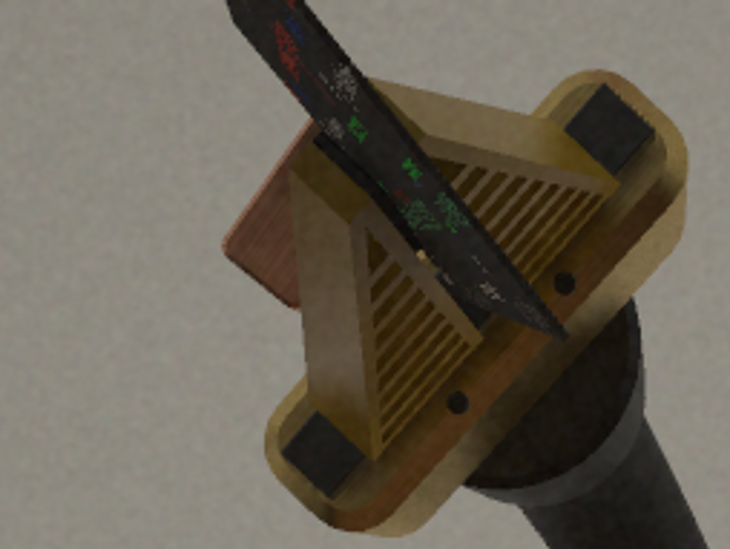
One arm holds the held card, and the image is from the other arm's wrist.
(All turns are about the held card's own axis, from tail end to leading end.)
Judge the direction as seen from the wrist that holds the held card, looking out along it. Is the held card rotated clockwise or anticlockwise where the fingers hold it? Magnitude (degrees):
5.9 deg anticlockwise
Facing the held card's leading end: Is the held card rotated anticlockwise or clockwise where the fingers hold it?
Clockwise
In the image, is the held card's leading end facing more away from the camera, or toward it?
Toward
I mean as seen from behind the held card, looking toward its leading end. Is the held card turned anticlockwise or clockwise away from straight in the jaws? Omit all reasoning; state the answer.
Anticlockwise
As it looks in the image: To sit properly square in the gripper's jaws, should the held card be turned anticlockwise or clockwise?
Anticlockwise
